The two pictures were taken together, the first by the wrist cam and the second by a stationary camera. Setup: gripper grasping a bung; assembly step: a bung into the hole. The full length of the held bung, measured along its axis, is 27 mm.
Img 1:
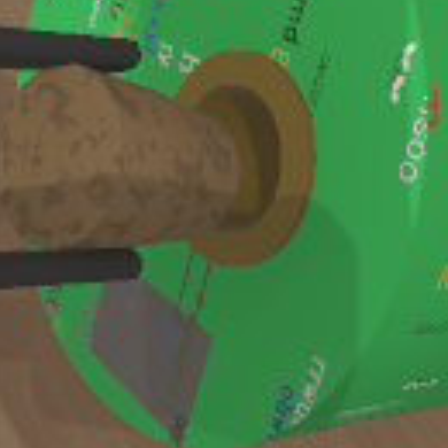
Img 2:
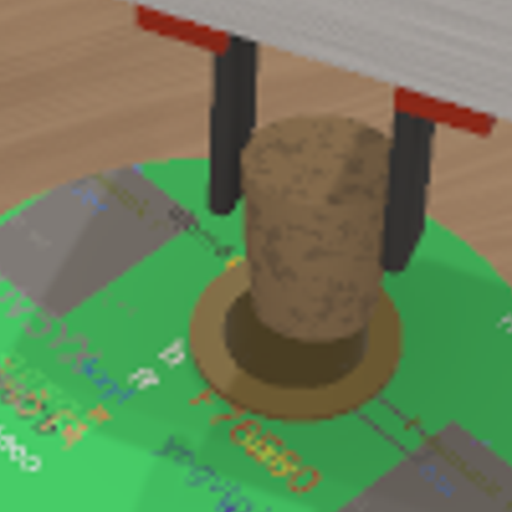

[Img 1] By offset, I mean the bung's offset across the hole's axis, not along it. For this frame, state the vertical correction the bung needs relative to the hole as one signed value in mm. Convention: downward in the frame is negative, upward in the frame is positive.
+2.6 mm

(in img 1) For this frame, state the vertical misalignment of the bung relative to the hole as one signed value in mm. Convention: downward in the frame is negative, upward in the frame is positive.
-2.6 mm

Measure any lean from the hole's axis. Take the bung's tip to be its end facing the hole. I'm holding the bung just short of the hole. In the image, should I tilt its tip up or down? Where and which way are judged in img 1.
Up

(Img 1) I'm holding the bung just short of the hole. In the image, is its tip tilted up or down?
Down

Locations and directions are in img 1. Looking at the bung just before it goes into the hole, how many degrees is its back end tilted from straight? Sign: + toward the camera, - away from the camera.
+12°
